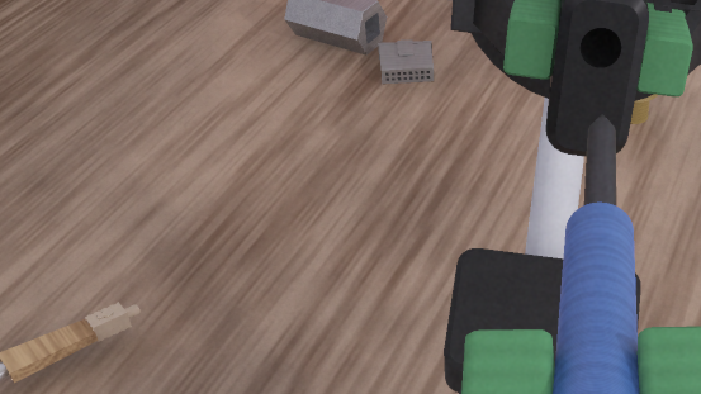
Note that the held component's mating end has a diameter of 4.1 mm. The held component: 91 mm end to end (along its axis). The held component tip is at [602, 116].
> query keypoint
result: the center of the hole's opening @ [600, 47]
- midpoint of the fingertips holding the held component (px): [595, 354]
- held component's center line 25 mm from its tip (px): [600, 193]
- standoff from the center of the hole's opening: 19.3 mm
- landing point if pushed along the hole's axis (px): [601, 71]
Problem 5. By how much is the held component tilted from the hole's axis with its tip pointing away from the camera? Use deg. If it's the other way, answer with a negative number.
-1.0
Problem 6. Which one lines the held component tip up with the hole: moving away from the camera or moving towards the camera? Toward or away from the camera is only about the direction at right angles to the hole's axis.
towards
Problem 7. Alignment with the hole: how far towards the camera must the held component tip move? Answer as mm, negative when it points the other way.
4.0
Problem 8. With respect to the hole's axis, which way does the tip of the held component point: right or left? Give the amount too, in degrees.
0.9 degrees right
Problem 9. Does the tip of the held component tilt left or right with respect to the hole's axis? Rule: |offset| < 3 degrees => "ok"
ok
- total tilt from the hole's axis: 1.3 degrees
